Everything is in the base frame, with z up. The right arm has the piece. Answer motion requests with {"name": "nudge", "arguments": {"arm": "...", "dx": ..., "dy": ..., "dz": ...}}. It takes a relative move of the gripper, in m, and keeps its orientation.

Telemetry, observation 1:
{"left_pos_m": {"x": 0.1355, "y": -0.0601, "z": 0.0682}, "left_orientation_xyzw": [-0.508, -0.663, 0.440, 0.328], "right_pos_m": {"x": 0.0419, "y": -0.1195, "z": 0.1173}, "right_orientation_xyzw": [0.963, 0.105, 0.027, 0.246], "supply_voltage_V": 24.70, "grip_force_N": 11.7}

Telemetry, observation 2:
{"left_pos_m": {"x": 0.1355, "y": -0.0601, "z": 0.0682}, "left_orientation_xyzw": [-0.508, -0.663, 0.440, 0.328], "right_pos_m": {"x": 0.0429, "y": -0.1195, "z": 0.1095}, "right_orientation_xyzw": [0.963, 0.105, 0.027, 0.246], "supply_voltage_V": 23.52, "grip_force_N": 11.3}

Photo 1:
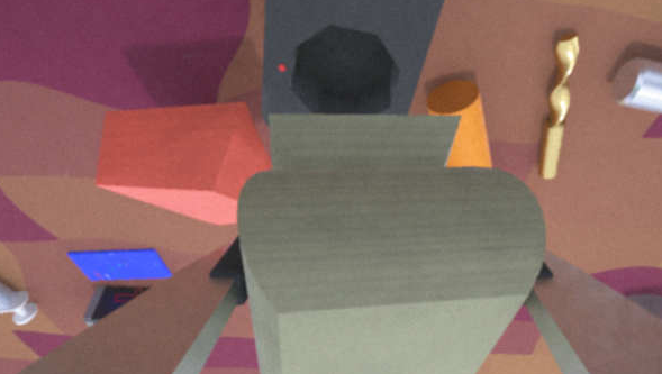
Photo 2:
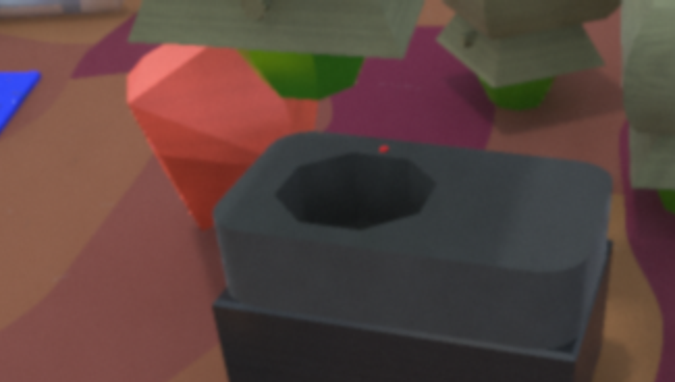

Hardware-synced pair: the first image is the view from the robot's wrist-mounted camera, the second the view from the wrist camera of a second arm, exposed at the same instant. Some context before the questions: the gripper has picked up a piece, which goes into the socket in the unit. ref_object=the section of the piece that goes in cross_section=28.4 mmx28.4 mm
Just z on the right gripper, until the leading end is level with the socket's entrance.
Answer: {"name": "nudge", "arguments": {"arm": "right", "dx": 0.0000, "dy": 0.0000, "dz": -0.0259}}
